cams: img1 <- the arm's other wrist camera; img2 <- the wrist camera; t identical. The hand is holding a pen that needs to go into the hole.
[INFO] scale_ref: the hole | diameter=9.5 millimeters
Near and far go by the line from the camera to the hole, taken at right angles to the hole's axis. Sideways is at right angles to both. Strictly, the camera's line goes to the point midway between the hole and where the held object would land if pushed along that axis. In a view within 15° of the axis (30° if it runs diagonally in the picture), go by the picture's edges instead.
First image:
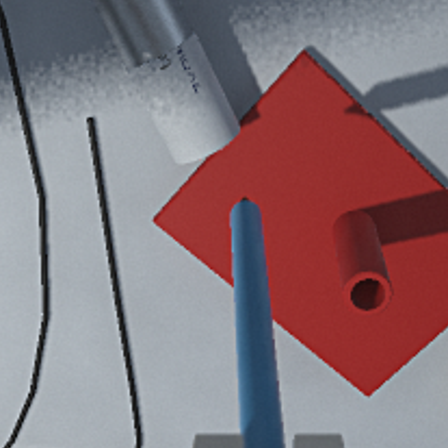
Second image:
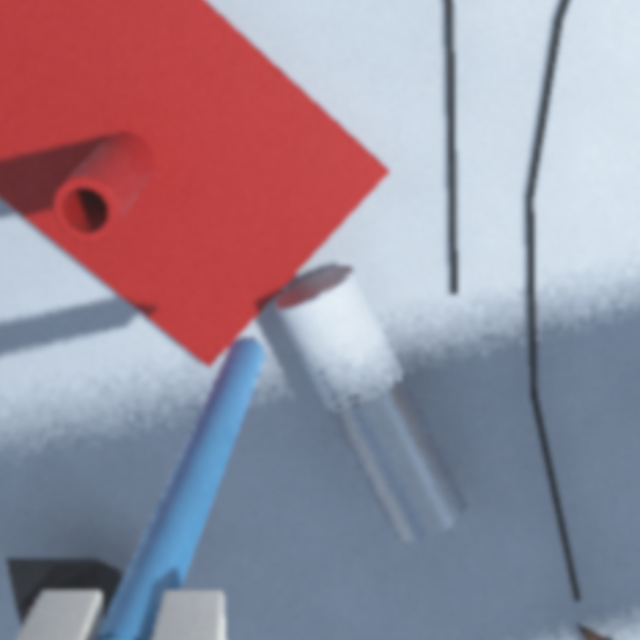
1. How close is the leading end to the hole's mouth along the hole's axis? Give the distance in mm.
0.2 mm
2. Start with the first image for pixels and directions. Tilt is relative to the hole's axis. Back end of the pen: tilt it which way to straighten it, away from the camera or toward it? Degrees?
Toward the camera, 2.7°
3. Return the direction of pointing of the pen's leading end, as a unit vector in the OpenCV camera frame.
[-0.05, -0.59, 0.81]
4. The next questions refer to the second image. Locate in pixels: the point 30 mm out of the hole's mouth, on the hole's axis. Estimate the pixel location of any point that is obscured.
[49, 254]
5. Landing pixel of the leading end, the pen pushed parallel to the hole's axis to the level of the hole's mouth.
[253, 337]
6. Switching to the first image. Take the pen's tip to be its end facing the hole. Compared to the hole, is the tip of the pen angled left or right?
Left.
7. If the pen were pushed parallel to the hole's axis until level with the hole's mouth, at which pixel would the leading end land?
[244, 197]
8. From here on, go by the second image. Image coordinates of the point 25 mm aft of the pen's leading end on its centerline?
[236, 379]
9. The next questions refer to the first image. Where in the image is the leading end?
[244, 197]
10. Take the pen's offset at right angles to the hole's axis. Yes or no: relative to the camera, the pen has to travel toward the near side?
No
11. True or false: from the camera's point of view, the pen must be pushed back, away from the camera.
True
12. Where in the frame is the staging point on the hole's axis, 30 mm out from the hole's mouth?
[380, 349]
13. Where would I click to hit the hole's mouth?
[368, 294]
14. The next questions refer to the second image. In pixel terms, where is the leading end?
[253, 338]
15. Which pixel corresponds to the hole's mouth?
[85, 210]
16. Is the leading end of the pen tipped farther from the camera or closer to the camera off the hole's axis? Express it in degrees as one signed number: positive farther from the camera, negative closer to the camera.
1.2
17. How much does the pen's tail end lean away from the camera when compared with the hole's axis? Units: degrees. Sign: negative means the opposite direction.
-1.2
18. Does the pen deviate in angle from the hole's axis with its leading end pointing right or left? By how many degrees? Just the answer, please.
2.9° right
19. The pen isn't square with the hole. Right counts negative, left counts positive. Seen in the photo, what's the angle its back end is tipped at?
2.9°
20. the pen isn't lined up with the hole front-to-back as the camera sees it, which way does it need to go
forward, toward the camera
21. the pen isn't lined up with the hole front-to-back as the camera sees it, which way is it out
back, away from the camera
